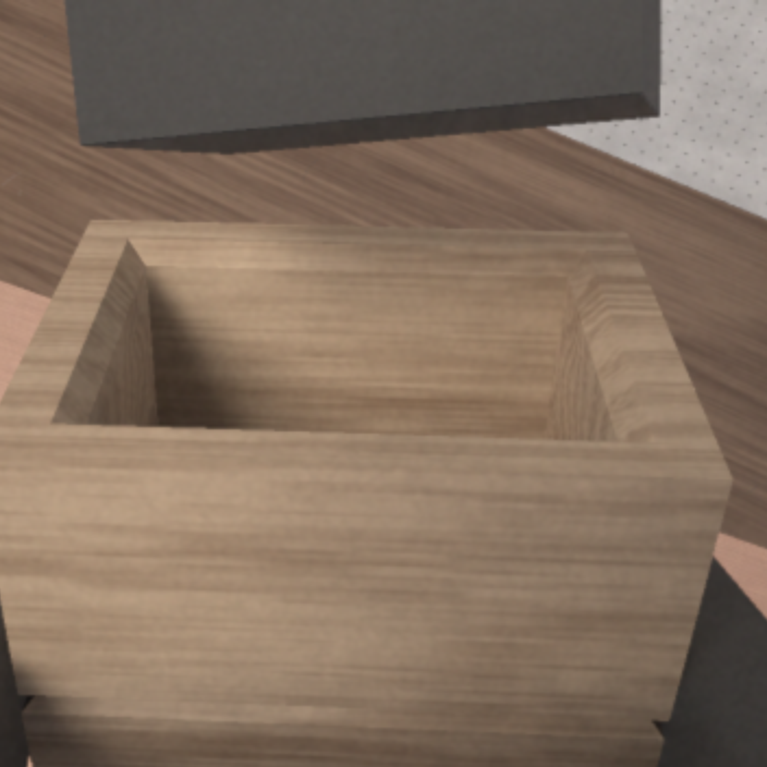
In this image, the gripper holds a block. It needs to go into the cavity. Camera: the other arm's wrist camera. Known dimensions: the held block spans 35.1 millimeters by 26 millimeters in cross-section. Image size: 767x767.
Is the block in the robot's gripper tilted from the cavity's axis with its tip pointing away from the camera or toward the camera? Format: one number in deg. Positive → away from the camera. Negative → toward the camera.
-21.2
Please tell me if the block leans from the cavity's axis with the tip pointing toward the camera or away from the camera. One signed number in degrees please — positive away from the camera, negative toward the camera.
-21.2
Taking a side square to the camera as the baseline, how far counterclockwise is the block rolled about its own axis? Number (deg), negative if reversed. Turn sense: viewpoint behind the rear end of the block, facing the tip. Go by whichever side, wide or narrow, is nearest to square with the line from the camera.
-13.9
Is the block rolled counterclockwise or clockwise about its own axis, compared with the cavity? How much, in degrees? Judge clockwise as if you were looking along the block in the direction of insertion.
clockwise, 14.6°
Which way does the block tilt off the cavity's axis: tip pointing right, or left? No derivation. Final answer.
right
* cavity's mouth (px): (353, 325)
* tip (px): (391, 130)
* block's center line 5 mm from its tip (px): (388, 54)
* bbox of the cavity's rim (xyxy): [80, 247, 624, 428]
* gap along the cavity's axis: 15 mm
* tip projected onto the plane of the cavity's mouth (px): (381, 327)
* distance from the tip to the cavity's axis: 2 mm
